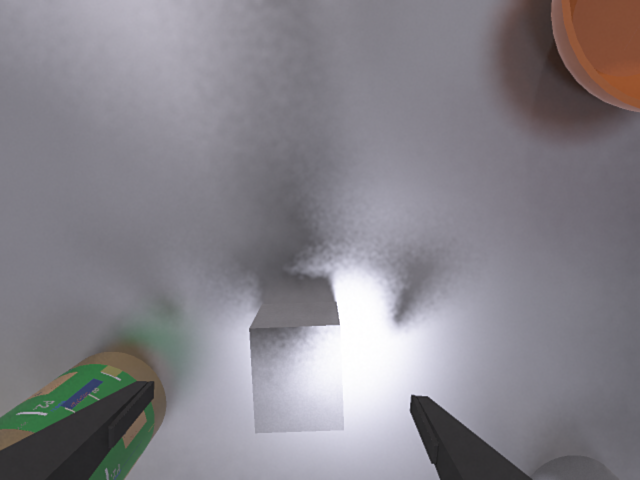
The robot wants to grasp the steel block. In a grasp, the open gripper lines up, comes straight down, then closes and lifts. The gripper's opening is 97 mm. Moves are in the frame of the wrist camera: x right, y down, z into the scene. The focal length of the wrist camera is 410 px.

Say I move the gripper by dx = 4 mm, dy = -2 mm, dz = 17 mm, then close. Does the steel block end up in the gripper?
Yes

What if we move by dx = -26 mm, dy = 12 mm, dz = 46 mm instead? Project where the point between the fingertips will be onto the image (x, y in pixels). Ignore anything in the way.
(238, 385)

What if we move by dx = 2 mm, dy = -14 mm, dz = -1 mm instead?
(287, 358)

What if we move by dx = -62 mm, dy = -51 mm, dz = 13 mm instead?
(134, 259)

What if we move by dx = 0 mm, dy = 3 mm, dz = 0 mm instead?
(282, 402)
